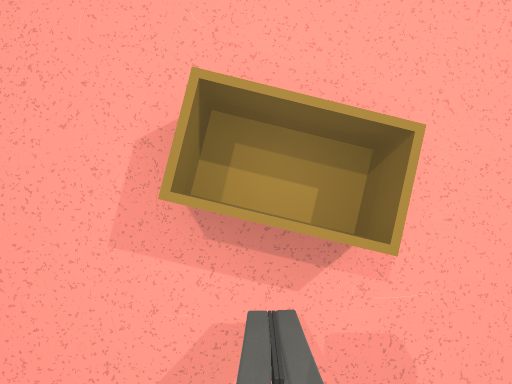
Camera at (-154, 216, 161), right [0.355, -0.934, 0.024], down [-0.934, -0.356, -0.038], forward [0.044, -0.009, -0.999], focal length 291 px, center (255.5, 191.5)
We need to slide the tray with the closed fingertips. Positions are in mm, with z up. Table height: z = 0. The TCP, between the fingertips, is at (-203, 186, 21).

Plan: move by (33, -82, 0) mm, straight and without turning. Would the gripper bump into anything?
No.

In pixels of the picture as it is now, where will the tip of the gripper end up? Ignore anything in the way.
(455, 316)

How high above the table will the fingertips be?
21 mm

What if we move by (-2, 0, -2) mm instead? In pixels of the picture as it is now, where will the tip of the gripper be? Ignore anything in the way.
(269, 324)

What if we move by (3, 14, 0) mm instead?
(245, 305)
